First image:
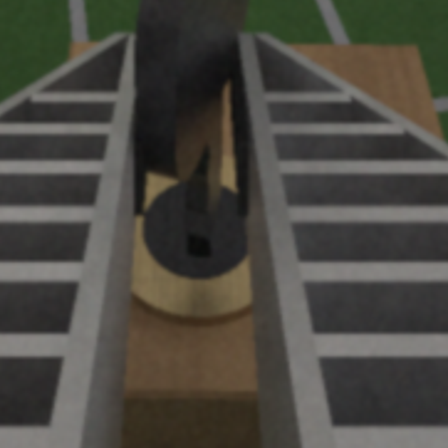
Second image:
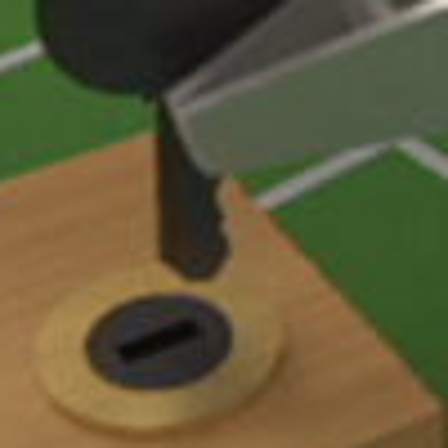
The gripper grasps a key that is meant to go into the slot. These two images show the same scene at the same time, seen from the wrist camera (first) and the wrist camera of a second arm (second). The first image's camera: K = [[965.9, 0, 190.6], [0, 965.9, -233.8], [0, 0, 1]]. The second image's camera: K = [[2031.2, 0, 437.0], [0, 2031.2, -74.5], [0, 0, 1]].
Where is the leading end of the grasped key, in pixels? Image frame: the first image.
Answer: (201, 228)

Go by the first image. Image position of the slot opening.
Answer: (198, 227)

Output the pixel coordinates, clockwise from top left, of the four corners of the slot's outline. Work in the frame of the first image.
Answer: (186, 199), (210, 199), (211, 257), (186, 257)

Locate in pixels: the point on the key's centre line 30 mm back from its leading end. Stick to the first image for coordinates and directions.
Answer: (202, 37)

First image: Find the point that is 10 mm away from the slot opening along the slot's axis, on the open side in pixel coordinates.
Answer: (200, 169)

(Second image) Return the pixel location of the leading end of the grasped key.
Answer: (199, 273)

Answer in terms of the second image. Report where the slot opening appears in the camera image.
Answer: (159, 341)

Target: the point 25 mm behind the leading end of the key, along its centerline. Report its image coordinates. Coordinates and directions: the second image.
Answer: (198, 38)

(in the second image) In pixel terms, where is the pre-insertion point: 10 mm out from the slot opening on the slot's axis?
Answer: (151, 254)

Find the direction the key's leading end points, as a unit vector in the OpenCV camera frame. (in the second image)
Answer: [-0.05, 0.88, 0.47]

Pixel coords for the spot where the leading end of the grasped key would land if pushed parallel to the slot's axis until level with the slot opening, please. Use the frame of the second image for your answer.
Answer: (202, 323)

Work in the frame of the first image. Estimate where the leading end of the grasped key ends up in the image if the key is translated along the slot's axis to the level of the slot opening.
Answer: (200, 261)

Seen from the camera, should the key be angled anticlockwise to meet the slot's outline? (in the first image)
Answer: Yes

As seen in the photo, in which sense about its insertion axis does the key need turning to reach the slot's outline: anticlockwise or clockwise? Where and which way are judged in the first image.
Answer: anticlockwise

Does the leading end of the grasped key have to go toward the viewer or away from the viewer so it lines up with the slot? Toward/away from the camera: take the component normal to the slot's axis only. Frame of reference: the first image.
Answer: Away

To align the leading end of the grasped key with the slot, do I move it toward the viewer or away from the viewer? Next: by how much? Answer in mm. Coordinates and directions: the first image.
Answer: Away, 4.5 mm

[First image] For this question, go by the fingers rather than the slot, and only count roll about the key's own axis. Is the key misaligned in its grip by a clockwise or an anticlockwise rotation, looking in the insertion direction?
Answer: Clockwise

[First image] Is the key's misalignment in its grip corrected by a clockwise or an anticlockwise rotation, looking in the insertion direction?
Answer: Anticlockwise

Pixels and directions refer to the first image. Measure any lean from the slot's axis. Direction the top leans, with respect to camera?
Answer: Toward the camera.

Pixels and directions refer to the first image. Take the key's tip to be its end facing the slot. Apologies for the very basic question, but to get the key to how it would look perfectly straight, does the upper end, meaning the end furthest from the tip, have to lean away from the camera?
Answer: Yes

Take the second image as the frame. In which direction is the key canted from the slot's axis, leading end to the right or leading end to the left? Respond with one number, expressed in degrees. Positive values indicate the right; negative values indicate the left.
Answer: -3.1

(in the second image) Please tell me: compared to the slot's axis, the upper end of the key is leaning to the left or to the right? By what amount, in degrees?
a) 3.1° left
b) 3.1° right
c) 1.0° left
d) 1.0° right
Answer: b
